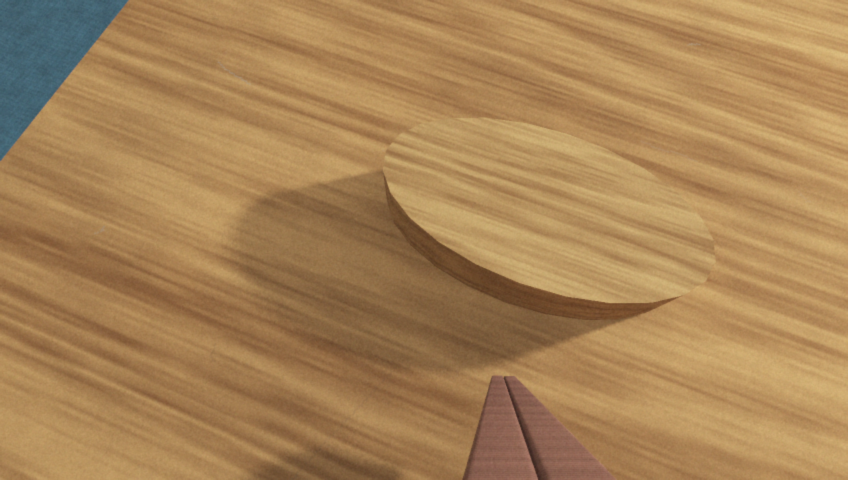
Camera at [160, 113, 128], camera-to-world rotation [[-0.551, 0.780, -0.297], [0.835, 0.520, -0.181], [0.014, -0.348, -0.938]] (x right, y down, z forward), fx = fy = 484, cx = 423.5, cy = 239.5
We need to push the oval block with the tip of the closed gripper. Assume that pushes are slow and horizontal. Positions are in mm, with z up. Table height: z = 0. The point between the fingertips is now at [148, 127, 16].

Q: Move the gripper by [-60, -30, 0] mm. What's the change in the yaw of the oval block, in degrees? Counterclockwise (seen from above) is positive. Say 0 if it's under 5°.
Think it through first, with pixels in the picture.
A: The push goes from [500, 403] to [516, 143].
In the picture, it goes mostly up.
The center of mass is at [535, 219]. Projected to the push's height, it's at [540, 210].
The push's line passes left of the center of mass.
Pushing up, left of the center of mass, turns it clockwise.
Answer: -44

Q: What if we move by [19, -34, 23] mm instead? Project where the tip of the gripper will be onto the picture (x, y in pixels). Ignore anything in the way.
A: [303, 383]

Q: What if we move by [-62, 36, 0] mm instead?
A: [753, 266]
